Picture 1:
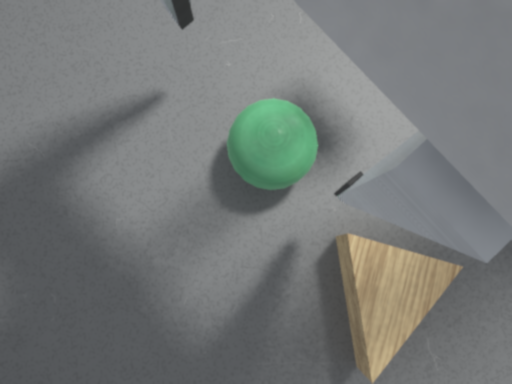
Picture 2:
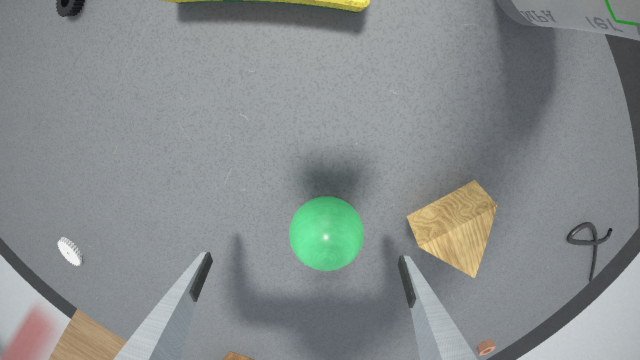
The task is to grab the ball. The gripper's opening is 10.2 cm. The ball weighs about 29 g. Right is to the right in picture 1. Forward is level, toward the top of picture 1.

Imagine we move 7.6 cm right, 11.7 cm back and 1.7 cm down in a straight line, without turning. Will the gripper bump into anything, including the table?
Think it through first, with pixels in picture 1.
Path of the gripper's tip: (262, 105) to (427, 364)
Height above the table: 5.0 cm to 3.2 cm
After 5.5 cm, a finger hits the ball at (257, 121).
Answer: Yes.
